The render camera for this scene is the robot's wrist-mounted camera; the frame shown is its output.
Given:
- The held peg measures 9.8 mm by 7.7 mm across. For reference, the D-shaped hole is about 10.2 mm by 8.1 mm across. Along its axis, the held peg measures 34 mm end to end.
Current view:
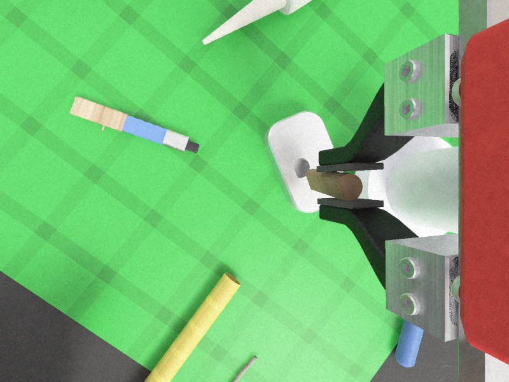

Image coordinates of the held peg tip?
(313, 179)
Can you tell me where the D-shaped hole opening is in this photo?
(300, 167)
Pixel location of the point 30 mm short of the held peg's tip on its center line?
(343, 186)
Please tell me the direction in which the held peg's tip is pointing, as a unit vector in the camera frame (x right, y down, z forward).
[-0.17, -0.12, 0.98]
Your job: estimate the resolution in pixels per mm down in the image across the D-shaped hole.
2.0
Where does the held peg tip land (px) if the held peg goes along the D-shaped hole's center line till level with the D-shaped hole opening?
(303, 179)
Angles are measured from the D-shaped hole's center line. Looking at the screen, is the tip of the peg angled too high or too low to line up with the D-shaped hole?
Too high
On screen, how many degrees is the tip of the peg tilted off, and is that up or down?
5°, up
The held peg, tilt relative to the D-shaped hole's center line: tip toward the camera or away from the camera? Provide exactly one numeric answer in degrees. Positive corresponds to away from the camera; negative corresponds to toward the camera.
0
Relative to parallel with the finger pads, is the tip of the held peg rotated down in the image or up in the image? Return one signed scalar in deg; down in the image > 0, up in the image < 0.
-5
